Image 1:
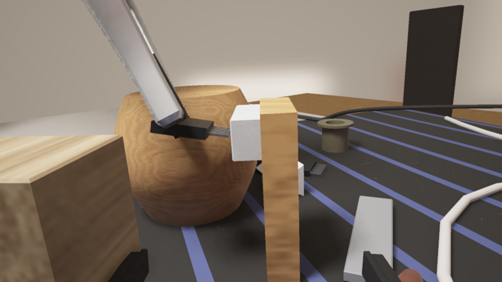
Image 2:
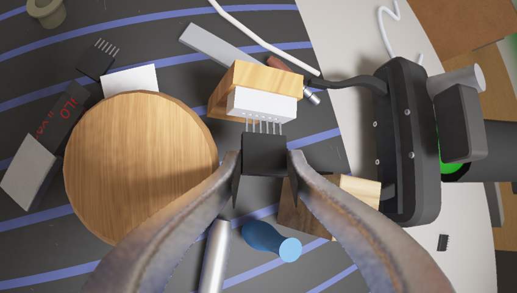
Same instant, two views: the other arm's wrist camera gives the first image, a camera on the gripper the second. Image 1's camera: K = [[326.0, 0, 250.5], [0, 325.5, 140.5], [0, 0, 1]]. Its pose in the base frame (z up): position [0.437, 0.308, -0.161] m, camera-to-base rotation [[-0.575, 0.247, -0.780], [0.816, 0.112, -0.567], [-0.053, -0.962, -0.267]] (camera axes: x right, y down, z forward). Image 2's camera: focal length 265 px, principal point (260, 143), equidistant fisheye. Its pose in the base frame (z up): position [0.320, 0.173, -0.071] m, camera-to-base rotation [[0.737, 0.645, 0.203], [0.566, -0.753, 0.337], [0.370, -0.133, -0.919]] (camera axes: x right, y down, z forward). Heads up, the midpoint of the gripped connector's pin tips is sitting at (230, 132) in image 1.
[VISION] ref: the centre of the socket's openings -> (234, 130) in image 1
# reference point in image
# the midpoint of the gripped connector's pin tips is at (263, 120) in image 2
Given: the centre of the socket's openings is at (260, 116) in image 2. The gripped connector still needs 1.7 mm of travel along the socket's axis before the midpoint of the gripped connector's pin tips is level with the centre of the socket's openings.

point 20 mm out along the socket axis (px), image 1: (185, 132)
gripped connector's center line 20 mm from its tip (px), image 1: (179, 125)
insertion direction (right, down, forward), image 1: [1.00, -0.04, -0.04]
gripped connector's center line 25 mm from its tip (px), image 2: (264, 168)
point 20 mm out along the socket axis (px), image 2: (258, 156)
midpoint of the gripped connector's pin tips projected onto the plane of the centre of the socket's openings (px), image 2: (263, 117)
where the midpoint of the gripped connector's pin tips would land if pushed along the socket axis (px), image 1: (234, 132)
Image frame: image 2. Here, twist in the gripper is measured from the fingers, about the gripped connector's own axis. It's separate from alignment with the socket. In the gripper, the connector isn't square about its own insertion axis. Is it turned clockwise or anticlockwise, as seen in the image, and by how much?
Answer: clockwise, 17.6°
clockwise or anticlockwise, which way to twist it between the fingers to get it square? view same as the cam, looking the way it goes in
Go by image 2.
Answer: anticlockwise
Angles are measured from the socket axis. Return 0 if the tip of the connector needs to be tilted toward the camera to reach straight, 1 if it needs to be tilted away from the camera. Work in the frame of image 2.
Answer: 0
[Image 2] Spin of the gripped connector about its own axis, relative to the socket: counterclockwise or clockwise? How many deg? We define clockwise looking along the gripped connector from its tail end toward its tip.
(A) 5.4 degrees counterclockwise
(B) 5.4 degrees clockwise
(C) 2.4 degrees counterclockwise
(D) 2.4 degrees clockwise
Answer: A
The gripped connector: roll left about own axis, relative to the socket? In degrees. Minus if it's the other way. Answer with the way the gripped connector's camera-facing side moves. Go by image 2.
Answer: +5.4
